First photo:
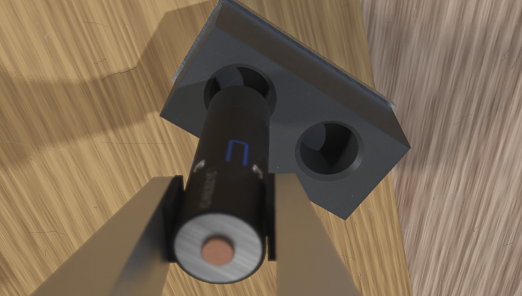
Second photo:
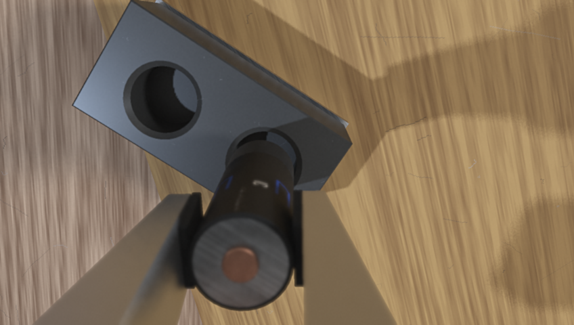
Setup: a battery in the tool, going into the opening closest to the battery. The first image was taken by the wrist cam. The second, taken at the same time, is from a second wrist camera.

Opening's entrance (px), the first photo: [240, 98]
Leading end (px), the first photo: [238, 114]
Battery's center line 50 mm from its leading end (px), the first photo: [226, 197]
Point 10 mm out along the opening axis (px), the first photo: [238, 110]
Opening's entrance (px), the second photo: [263, 164]
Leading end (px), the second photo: [260, 172]
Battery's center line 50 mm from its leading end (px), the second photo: [248, 227]
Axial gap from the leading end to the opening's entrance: 11.9 mm
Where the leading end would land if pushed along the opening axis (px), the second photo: [263, 163]
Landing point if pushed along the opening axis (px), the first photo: [240, 100]
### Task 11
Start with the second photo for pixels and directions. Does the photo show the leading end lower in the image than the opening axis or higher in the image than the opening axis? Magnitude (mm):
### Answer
Higher, 0.6 mm
